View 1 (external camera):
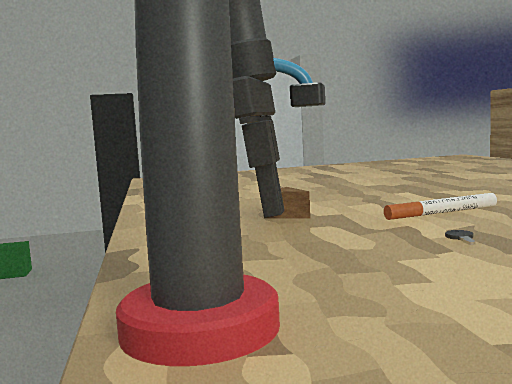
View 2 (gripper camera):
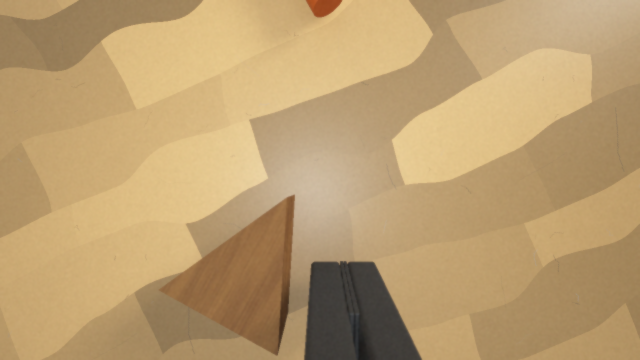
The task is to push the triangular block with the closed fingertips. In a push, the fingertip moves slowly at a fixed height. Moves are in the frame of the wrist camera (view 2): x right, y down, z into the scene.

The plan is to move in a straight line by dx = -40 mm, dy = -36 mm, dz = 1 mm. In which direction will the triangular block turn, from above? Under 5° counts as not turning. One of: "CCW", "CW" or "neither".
CCW
